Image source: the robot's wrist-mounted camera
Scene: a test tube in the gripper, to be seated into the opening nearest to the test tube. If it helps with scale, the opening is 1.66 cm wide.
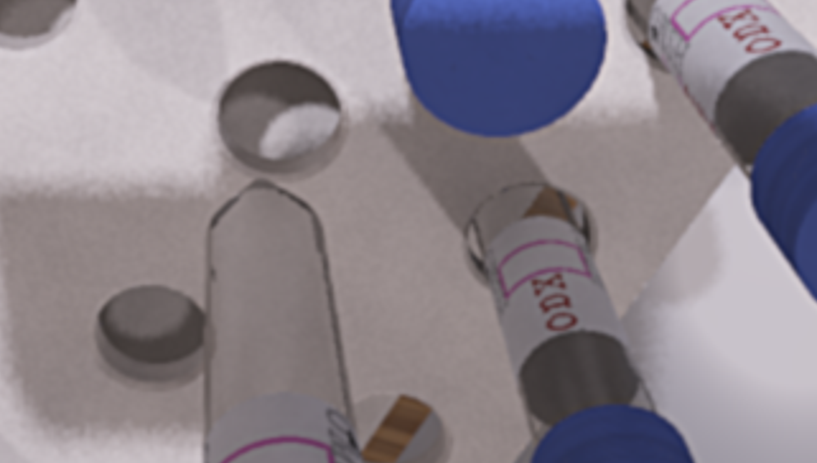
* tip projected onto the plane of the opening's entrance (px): [262, 149]
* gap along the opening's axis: 10.9 mm
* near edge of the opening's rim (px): [280, 64]
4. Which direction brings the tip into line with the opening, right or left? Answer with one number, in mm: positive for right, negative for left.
+2.2
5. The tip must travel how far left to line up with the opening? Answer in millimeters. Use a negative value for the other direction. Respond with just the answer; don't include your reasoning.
-2.2
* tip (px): [261, 190]
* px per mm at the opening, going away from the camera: 6.9
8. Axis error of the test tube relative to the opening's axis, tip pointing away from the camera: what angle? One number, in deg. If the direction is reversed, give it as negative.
+1
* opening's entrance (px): [279, 121]
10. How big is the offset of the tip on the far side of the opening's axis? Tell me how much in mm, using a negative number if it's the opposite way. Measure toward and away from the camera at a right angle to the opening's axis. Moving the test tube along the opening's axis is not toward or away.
+4.1
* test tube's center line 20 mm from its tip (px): [267, 278]
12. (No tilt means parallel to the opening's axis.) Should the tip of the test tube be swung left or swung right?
It should be swung right.
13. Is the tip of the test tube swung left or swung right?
It's swung left.
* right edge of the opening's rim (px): [342, 123]
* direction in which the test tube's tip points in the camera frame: [-0.03, -0.33, 0.94]
